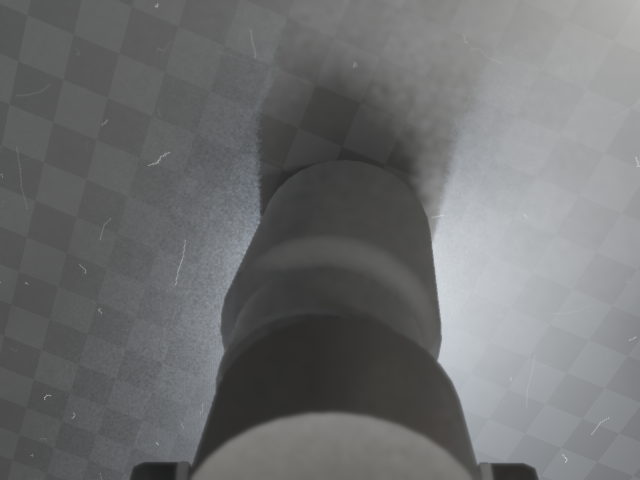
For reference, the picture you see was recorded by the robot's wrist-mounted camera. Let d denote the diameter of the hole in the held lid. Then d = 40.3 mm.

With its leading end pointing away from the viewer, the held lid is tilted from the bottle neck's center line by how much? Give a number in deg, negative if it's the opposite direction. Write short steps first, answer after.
Leading end at (336, 430)
10 mm back along its center line: (335, 468)
If it were straight, that would be at (331, 471)
The difference has a component of 3.2 px toward the viewer
At about 4.86 px/mm, that's 3.2 / 4.86 = 0.7 mm
Its back end leans asin(0.7 / 10) = 4° that way, so its leading end points away from the viewer
Final answer: 4

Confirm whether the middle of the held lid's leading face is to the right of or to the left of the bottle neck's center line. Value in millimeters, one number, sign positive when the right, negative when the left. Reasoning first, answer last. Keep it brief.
Leading end at (336, 430), bottle neck at (318, 402)
Gap along the axis ≈ 6.9 mm
Pushed straight on, it lands at (339, 405)
Its miss has a component of 20.8 px to the right
Scale that way ≈ 5.51 px/mm
Offset = 20.8 / 5.51 = 3.8 mm
Final answer: 3.8

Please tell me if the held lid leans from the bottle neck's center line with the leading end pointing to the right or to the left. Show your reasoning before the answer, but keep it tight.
Leading end at (336, 430)
10 mm back along its center line: (335, 468)
If it were straight, that would be at (331, 471)
The difference has a component of 3.4 px to the right
At about 6.3 px/mm, that's 3.4 / 6.3 = 0.5 mm
Its back end leans asin(0.5 / 10) = 3° that way, so its leading end points to the left
Final answer: Left

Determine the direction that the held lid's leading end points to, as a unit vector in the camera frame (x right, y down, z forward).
[0.04, -0.35, 0.93]

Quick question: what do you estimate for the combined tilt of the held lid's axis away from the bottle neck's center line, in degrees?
5

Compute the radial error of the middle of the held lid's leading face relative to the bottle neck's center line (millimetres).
3.8
